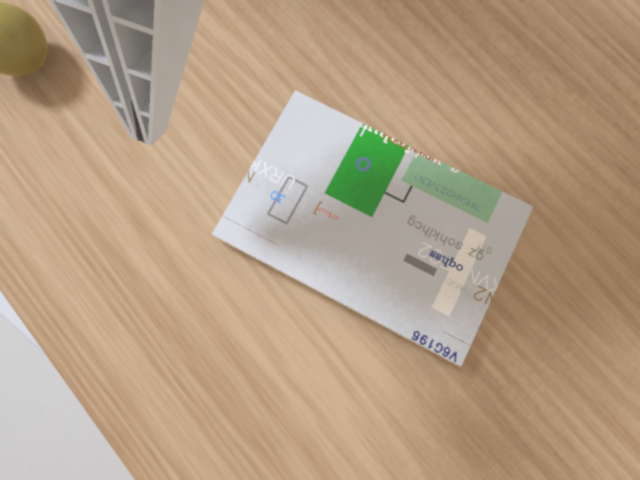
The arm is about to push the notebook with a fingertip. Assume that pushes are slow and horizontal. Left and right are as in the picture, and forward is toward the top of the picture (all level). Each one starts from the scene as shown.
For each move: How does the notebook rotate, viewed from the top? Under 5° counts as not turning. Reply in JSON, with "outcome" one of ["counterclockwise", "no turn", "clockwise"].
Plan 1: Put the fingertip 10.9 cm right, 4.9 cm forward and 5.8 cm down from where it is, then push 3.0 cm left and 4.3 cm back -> {"outcome": "counterclockwise"}
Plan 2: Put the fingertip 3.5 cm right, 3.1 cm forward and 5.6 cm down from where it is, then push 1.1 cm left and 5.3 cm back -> {"outcome": "counterclockwise"}
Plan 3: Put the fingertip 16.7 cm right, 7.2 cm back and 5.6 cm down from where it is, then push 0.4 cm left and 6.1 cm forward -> {"outcome": "counterclockwise"}
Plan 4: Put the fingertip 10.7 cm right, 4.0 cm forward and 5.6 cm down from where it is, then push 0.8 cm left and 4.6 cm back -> {"outcome": "no turn"}
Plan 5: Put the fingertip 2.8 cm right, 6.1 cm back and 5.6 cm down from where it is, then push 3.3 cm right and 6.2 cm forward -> {"outcome": "clockwise"}
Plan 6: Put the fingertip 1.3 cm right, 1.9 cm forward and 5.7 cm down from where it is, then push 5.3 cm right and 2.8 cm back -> {"outcome": "no turn"}
